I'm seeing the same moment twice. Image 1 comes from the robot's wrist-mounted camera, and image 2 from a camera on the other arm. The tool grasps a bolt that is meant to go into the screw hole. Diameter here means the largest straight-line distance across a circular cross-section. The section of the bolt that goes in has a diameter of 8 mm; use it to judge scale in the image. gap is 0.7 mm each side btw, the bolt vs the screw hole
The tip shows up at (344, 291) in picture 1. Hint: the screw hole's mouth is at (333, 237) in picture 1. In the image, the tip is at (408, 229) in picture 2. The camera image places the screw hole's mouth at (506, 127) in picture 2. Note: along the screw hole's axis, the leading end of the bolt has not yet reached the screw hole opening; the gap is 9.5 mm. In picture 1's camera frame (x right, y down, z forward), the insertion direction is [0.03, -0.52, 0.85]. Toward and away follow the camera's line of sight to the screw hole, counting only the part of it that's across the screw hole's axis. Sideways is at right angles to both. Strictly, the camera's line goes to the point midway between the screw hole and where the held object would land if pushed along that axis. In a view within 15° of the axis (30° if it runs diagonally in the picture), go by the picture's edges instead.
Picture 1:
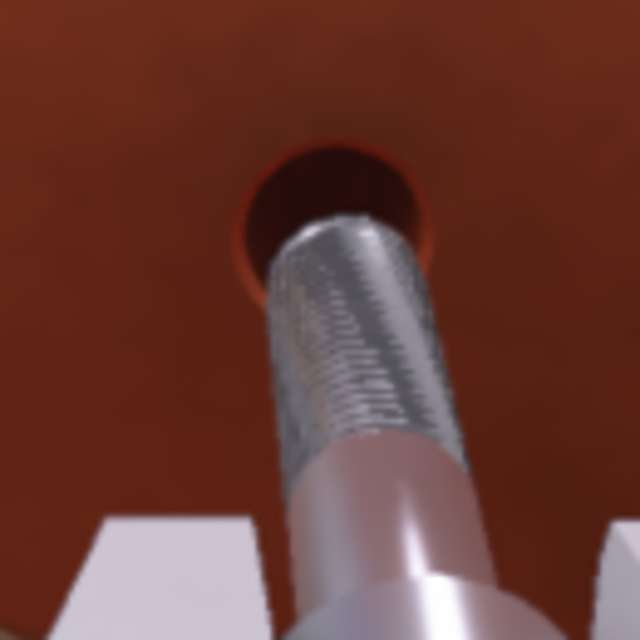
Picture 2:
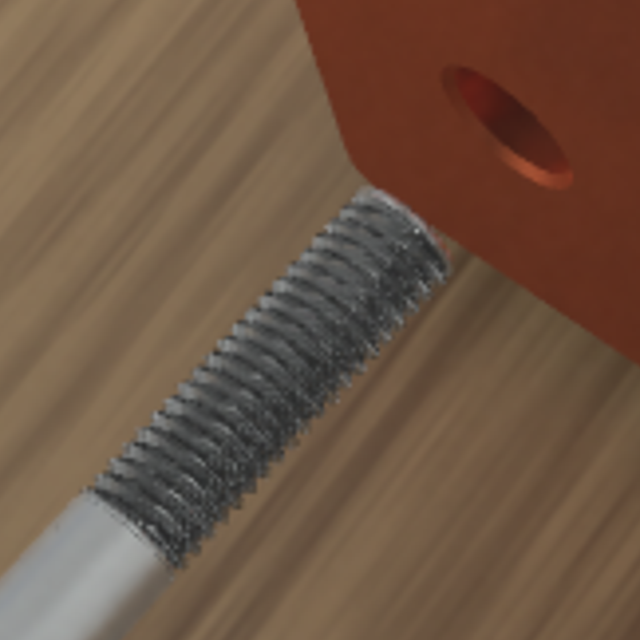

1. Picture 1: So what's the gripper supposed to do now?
It's lined up and straight, so slide it straight in.
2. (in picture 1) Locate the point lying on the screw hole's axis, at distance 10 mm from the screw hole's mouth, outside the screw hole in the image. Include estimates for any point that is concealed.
(343, 304)
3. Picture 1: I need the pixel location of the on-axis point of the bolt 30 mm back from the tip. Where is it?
(388, 552)
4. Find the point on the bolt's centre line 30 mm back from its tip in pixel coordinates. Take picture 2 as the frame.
(88, 579)
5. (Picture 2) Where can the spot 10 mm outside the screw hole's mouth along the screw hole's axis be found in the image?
(404, 238)
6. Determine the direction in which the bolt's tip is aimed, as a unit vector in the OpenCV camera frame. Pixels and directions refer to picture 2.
[0.59, -0.74, 0.31]
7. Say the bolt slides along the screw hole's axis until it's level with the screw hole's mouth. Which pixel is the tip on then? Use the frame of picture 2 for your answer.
(506, 123)
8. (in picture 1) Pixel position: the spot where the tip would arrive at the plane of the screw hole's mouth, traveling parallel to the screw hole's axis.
(335, 227)
